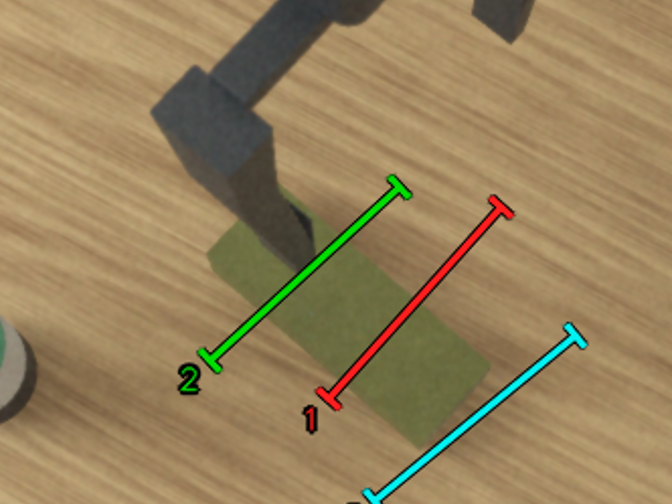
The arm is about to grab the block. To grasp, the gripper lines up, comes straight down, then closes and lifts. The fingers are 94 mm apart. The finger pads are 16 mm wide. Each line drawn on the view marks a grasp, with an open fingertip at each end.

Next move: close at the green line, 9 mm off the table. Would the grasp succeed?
Yes.
